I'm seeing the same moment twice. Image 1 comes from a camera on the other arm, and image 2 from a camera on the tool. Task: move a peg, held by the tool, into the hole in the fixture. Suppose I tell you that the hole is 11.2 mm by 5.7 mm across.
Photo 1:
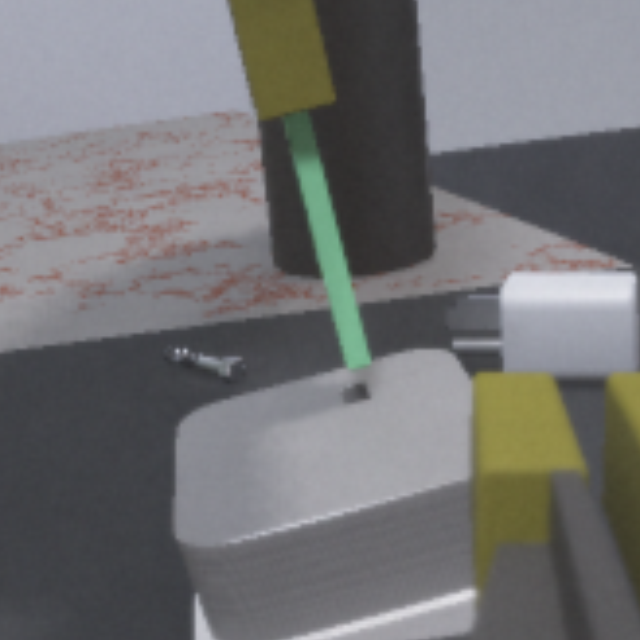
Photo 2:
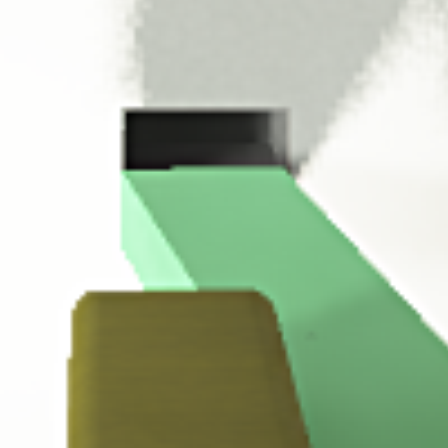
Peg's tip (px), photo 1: [358, 364]
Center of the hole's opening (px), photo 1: [355, 393]
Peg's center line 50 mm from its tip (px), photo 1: [304, 150]
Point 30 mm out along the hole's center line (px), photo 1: [323, 271]
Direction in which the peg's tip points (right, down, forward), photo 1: [0.23, 0.96, 0.17]
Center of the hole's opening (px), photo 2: [206, 151]
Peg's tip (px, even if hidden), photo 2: [200, 205]
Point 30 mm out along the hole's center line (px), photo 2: [224, 243]
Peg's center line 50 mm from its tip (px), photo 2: [348, 407]
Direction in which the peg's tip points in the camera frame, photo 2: [-0.11, -0.14, 0.98]
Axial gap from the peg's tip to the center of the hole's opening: 6.9 mm
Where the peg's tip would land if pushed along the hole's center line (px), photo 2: [196, 185]
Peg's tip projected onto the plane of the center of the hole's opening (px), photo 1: [365, 391]
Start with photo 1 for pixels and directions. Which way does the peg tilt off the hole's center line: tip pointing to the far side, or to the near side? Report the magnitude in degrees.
Near side, 6 degrees
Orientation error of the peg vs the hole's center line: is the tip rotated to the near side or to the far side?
Near side
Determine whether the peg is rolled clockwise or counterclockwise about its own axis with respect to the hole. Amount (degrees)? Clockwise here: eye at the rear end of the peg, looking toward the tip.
0 degrees
